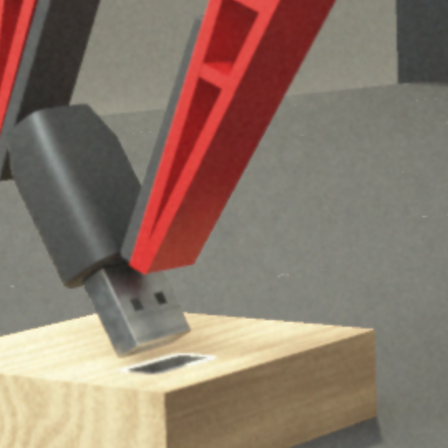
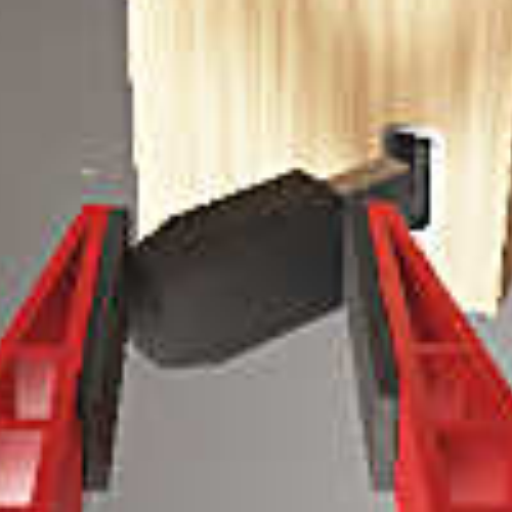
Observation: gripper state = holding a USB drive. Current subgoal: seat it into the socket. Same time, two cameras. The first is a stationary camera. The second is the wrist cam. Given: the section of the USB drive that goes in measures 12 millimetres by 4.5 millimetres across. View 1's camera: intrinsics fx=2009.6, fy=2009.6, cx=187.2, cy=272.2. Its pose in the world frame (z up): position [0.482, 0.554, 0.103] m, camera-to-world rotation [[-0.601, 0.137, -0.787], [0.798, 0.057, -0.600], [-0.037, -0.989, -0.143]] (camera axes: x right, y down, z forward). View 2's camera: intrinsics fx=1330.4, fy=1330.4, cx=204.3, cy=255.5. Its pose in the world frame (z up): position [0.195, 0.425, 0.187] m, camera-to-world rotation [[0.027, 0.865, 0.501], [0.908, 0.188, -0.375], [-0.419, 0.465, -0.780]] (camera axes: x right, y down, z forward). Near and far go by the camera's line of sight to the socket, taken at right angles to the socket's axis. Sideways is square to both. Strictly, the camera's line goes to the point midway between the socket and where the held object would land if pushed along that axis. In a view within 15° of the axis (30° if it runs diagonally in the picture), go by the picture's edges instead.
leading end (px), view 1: x=155, y=345
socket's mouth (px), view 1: x=167, y=364
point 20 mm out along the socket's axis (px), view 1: x=162, y=220
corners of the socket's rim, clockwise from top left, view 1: x=124, y=370, x=180, y=354, x=209, y=357, x=154, y=373
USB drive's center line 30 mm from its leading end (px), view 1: x=63, y=153
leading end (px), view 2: x=397, y=206
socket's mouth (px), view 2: x=410, y=182
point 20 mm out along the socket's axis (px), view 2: x=354, y=262
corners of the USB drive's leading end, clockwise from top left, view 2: x=386, y=153, x=413, y=167, x=408, y=258, x=382, y=242
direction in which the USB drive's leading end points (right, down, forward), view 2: [0.81, -0.33, 0.49]
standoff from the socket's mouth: 2.9 mm
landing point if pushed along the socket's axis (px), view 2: x=405, y=195
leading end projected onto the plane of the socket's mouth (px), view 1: x=156, y=365
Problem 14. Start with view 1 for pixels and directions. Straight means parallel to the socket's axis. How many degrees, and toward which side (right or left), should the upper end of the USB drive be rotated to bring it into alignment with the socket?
23.2° to the right
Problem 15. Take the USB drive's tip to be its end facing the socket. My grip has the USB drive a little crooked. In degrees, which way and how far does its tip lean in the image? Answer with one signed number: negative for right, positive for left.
-23.2°
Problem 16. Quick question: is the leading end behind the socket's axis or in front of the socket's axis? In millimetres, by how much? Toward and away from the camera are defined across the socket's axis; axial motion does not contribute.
in front, 1.1 mm
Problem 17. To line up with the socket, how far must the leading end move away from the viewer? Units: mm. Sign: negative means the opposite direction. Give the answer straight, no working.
1.1
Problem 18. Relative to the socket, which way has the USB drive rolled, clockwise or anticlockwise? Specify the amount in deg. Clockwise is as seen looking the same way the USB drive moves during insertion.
clockwise, 0.4 degrees
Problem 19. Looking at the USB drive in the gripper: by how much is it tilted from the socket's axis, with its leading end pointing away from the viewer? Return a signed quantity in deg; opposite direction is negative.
-18.5
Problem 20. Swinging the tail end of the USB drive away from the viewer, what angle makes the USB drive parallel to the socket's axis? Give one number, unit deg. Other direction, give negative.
-18.5
